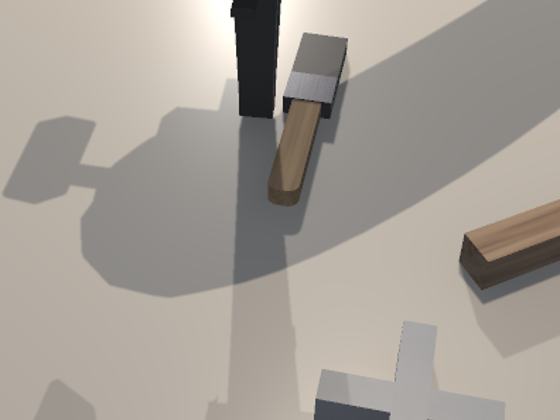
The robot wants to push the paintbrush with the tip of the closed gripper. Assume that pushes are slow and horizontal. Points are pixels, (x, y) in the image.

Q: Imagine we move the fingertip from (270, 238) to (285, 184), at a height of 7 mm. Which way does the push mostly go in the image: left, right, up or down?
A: up

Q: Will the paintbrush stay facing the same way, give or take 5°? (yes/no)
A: yes
